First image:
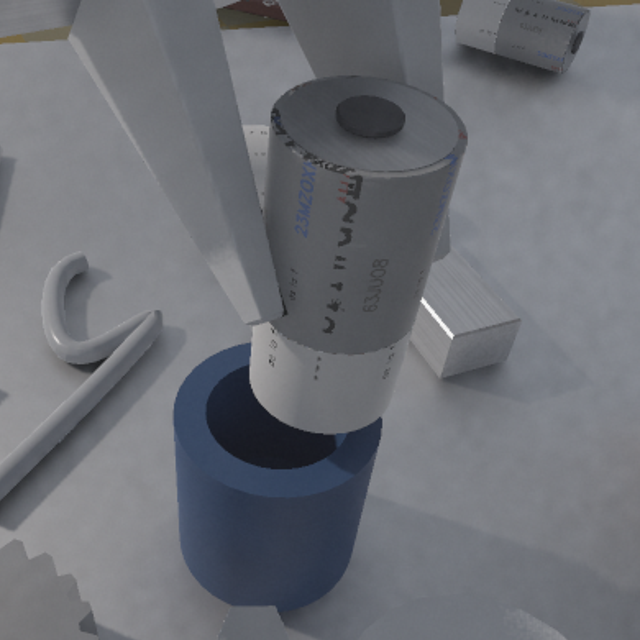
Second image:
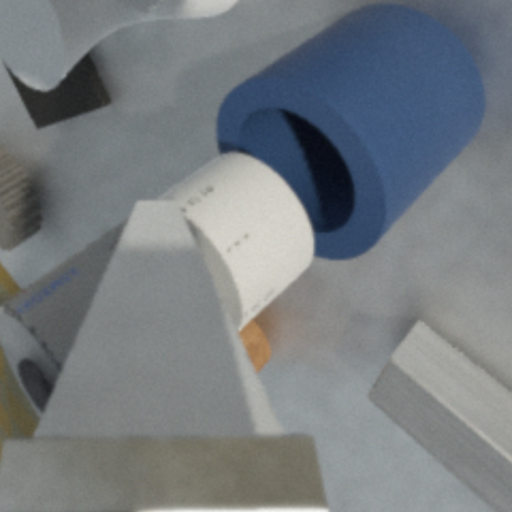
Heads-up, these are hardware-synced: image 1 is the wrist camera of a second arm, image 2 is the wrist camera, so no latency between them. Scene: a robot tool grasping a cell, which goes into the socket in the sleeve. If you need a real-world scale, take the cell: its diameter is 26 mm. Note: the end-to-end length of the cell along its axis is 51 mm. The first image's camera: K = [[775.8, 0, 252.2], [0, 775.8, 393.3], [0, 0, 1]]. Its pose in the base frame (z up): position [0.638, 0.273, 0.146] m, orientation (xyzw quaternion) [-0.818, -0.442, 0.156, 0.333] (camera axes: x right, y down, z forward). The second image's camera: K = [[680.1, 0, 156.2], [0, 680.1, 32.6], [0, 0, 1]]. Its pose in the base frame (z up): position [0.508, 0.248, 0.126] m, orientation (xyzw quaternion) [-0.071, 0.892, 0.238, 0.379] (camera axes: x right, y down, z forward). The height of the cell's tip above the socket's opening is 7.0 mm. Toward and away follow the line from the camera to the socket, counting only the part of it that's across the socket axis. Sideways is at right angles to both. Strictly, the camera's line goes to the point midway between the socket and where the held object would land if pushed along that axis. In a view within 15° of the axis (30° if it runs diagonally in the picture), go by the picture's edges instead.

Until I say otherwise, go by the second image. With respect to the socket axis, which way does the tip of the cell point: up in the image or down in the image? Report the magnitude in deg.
down, 2 degrees
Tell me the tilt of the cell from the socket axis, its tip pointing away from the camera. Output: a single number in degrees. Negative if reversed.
-1
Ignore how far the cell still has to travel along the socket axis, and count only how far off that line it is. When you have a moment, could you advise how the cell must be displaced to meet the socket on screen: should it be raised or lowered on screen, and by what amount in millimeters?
Raised, 1.9 mm
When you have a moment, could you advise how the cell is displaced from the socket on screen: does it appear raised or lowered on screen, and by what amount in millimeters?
Lowered, 1.9 mm
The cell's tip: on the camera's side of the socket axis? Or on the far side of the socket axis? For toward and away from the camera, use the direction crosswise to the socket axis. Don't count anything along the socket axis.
far side
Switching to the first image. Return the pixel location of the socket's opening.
(277,411)
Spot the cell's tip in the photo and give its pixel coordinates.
(321,378)
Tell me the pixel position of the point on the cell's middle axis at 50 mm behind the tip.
(369,120)
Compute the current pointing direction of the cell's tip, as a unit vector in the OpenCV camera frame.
[-0.06, 0.66, 0.75]
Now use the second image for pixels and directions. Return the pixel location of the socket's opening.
(292,170)
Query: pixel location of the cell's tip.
(258,213)
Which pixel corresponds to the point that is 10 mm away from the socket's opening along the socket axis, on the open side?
(260,198)
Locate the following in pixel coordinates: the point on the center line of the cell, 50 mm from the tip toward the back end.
(40,384)
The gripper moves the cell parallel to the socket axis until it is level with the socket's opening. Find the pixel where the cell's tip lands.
(280,194)
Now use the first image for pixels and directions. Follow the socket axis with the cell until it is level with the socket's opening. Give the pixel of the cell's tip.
(317,404)
